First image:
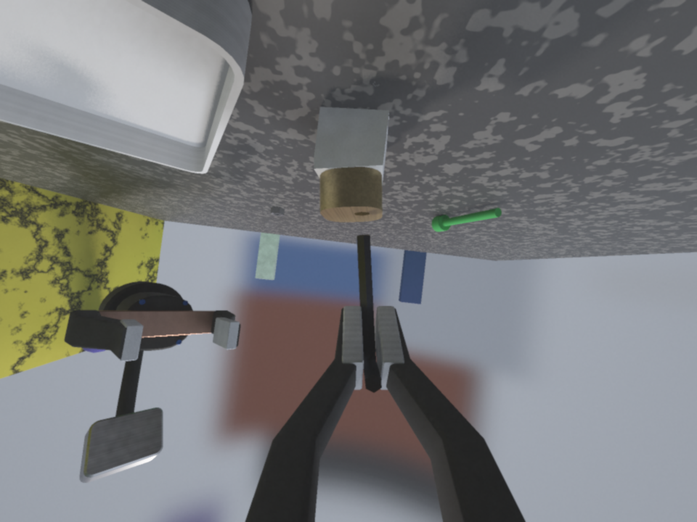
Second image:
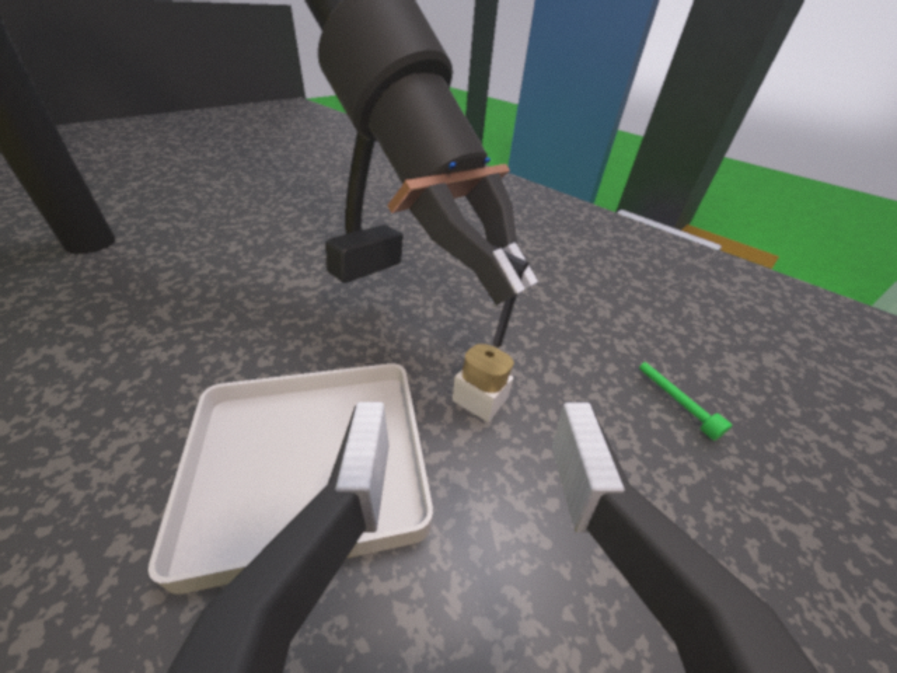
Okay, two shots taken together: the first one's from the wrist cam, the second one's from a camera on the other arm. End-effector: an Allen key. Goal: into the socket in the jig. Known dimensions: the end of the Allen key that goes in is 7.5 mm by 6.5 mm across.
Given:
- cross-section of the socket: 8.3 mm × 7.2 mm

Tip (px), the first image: (363, 235)
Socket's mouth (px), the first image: (361, 213)
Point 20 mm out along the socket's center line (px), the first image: (362, 254)
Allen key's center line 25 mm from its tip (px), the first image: (365, 285)
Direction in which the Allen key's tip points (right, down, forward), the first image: [-0.05, -1.00, 0.02]
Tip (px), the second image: (496, 345)
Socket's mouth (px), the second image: (489, 354)
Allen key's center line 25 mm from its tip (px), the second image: (505, 315)
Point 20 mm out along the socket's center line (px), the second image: (495, 332)
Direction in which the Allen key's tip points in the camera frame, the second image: [-0.17, 0.81, 0.56]
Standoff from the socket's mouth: 10.0 mm
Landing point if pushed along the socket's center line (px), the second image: (493, 356)
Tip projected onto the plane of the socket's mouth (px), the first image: (362, 215)

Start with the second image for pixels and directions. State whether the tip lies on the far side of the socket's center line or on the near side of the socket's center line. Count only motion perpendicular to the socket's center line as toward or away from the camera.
Near side

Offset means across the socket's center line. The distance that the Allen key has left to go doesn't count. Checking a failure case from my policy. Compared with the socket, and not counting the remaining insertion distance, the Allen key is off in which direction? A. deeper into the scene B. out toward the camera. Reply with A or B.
B

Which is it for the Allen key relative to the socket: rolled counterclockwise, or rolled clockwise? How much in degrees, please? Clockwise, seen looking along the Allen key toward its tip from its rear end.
Unclear from this view: somewhere between 24.0 degrees clockwise and 8.0 degrees counterclockwise. A closer look or another angle would help.

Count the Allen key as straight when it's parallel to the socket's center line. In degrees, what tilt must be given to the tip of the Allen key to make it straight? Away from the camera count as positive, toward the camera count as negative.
+1.5°

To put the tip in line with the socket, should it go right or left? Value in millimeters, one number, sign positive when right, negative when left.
-3.3

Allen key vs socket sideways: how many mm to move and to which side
3.3 mm, left
